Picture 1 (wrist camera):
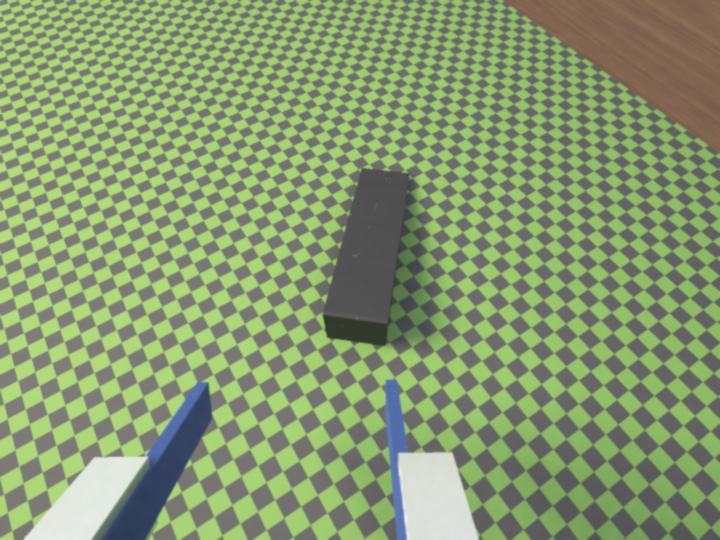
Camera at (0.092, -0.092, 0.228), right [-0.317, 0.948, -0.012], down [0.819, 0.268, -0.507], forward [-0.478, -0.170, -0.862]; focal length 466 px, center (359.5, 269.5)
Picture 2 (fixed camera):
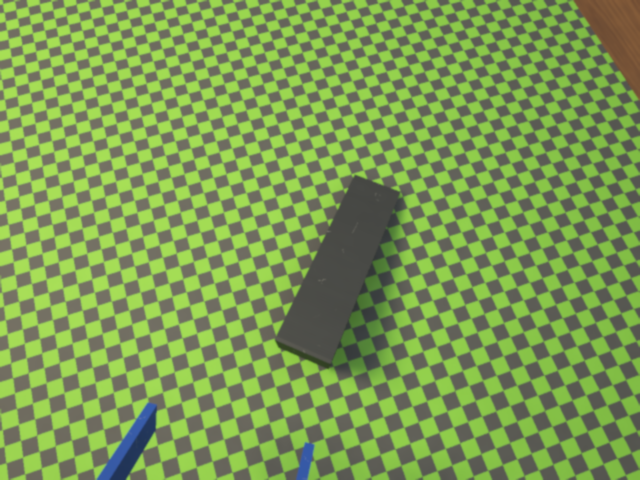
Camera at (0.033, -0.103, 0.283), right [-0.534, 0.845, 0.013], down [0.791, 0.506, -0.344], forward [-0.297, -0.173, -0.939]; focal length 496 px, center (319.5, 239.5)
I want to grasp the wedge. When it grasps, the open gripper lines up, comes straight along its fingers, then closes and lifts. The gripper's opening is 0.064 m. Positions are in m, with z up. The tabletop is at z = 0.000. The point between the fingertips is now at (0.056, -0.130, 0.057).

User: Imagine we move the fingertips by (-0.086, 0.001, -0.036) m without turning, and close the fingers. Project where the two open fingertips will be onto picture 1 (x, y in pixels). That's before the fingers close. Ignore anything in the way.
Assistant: (310, 261) and (433, 259)

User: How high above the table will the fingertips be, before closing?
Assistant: 0.021 m

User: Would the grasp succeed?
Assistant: Yes

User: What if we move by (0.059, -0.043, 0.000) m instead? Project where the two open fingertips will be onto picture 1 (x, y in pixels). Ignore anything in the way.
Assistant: (7, 529) and (204, 527)

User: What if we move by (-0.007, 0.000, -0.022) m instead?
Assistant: (233, 397) and (388, 395)
